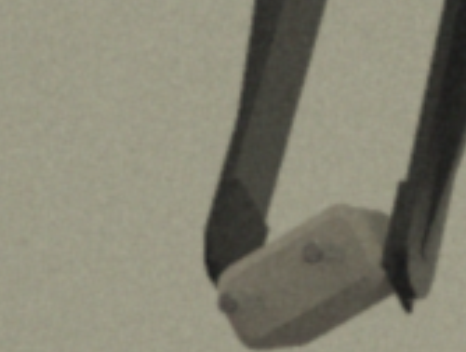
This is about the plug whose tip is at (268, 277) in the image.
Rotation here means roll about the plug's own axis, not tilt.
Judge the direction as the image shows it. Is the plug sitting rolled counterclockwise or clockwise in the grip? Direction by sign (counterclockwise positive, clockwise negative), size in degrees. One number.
31
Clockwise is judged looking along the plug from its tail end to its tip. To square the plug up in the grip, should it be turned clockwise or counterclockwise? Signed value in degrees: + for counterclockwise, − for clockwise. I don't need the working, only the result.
31
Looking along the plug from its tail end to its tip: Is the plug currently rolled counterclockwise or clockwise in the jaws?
clockwise
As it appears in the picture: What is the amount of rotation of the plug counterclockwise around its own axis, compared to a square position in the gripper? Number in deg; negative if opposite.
31
